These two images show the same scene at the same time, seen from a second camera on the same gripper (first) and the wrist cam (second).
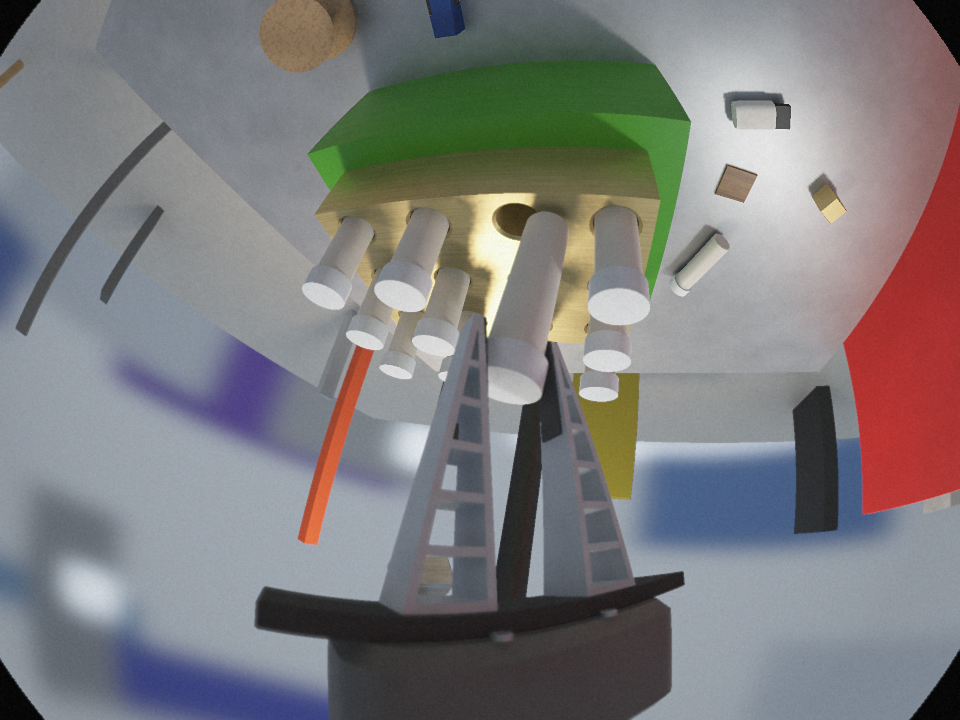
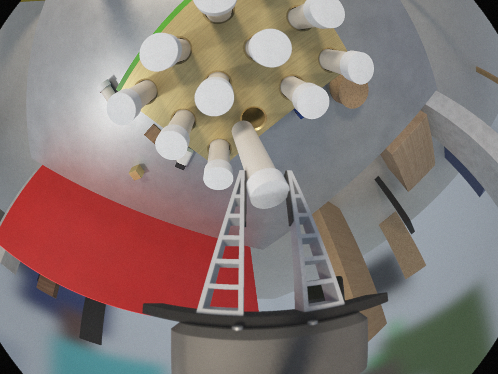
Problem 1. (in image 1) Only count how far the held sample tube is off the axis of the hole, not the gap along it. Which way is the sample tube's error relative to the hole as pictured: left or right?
Right
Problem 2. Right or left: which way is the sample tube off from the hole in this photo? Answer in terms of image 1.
It's off to the right.
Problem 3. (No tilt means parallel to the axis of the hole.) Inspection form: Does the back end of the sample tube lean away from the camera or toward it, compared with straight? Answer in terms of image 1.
The back end leans 5° toward the camera.
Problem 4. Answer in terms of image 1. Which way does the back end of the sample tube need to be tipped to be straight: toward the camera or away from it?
The back end needs to be tipped away from the camera.
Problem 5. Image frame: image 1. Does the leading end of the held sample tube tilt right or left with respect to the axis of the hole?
Right
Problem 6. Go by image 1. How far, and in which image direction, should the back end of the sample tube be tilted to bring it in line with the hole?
5° to the right
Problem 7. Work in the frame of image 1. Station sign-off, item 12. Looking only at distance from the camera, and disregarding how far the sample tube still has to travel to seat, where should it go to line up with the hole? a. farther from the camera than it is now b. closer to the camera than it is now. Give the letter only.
a
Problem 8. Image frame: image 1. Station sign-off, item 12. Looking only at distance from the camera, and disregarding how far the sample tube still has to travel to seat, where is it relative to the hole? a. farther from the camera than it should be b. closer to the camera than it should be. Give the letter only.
b
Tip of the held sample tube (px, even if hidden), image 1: [547, 228]
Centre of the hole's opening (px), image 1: [517, 222]
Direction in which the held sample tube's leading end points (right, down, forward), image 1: [0.29, -0.83, 0.48]
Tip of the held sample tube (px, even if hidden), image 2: [242, 130]
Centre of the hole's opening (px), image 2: [253, 118]
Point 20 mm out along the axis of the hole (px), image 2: [256, 127]
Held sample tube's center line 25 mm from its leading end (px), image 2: [247, 142]
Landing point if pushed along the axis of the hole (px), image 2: [242, 128]
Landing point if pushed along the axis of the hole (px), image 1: [548, 223]
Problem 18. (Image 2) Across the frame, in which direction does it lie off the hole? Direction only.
left
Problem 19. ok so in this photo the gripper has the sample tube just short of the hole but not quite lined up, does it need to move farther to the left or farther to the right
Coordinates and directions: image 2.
farther to the right
